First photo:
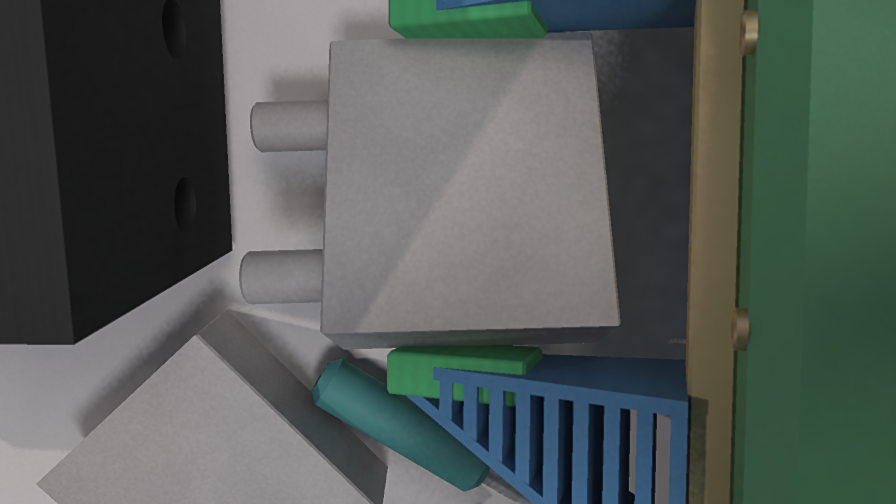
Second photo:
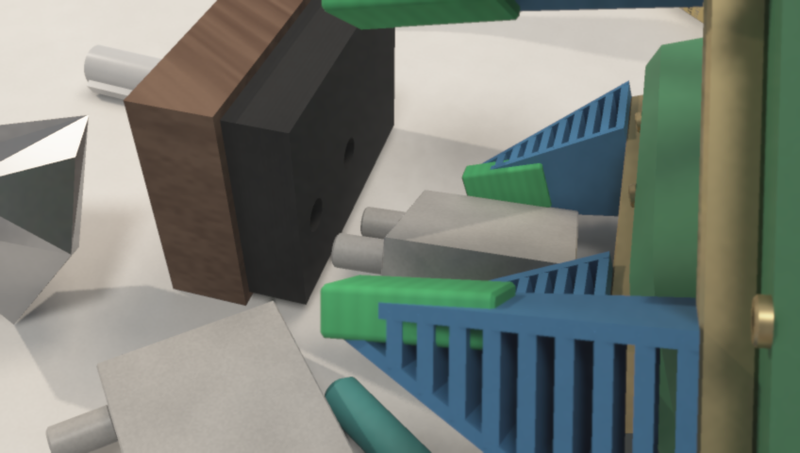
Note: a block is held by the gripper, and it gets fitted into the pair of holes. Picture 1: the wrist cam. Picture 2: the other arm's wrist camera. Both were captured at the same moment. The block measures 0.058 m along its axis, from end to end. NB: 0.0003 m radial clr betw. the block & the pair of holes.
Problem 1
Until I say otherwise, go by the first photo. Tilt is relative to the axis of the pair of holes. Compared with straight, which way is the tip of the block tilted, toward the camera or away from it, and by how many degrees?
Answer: Away from the camera, 2°

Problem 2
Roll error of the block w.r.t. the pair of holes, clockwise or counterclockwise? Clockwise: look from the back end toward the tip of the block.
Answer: clockwise

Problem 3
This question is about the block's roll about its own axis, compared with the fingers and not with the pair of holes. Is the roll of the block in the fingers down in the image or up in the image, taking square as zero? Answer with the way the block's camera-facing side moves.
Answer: up

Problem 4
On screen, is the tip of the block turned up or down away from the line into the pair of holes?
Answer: down

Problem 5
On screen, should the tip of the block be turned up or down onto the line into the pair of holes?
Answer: up

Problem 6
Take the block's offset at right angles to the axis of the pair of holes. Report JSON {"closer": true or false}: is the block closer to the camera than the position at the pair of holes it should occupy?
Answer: {"closer": false}
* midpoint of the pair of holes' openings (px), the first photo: (180, 119)
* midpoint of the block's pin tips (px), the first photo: (251, 200)
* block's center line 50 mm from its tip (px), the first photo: (545, 191)
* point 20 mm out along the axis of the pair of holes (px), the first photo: (306, 121)
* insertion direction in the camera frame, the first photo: [-1.00, -0.01, -0.02]
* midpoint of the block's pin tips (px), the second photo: (350, 234)
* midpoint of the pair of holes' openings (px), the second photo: (333, 182)
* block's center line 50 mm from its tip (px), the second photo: (539, 263)
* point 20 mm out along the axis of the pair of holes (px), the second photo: (403, 196)
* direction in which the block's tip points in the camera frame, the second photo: [-0.97, -0.14, 0.19]
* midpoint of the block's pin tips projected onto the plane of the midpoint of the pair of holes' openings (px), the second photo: (317, 228)
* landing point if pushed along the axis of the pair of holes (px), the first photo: (196, 199)
